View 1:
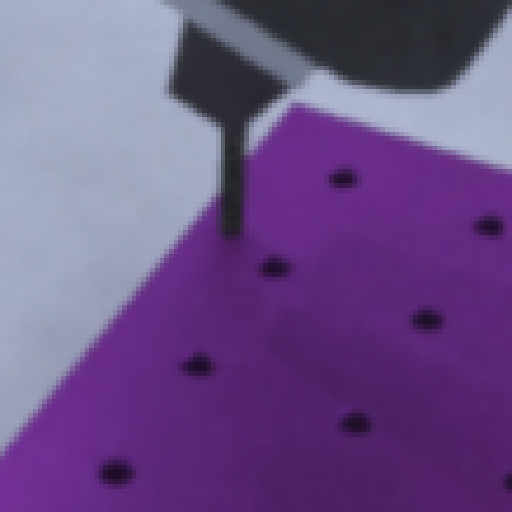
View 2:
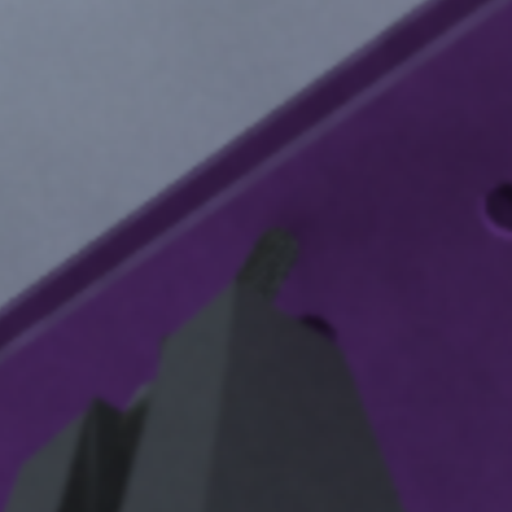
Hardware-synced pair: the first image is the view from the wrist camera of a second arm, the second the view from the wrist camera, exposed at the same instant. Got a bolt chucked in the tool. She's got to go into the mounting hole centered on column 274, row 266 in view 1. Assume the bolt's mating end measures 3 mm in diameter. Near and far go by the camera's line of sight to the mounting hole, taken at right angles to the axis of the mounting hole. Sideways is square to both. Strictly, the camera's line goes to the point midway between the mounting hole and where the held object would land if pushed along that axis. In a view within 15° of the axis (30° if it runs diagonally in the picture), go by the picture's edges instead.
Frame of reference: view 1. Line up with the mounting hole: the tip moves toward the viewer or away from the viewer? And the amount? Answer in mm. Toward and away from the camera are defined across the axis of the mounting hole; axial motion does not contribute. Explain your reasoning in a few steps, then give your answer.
View 1: tip at x=230, y=229, mounting hole at x=274, y=266
View 2: tip at x=278, y=246, mounting hole at x=310, y=340
Let g be the gap along the axis, d the offset away from view 1's camera, and s the offset to the right in view 1
s ≈ -4.9 mm
In view 1 it looks 3.7 mm out along the axis: 0.77 g + 0.64 d + 0.01 s = 3.7
In view 2 it looks -4.4 mm out along the axis: 0.53 g - 0.85 d + 0.02 s = -4.4
Solving: g = 0.4 mm, d = 5.3 mm
=> Toward, 5.3 mm

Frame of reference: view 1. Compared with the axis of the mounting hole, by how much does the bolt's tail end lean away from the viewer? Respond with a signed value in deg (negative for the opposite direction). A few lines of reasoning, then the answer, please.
If it were straight, the bolt would be seen about 51° from end-on
It's seen about 51° from end-on
Its tail end leans 51 - 51 = 0°
=> 0

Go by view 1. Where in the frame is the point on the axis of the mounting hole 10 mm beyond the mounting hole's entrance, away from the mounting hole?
x=278, y=192

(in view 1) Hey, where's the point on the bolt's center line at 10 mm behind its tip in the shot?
x=233, y=156

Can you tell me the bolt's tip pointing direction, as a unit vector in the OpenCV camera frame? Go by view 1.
[-0.03, 0.77, 0.63]

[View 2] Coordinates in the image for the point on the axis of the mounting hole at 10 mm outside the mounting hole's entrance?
x=273, y=416

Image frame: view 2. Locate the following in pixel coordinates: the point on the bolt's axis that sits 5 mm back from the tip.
x=259, y=280

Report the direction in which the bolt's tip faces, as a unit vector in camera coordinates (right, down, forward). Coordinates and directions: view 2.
[0.31, -0.21, 0.93]

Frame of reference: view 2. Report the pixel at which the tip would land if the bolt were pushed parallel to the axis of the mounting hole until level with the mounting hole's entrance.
x=279, y=244

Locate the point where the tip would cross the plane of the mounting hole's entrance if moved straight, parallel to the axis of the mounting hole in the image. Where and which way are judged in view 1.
x=230, y=232

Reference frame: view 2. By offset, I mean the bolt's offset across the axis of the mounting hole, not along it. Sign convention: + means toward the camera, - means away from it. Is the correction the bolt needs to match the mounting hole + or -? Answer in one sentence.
The correction is -.
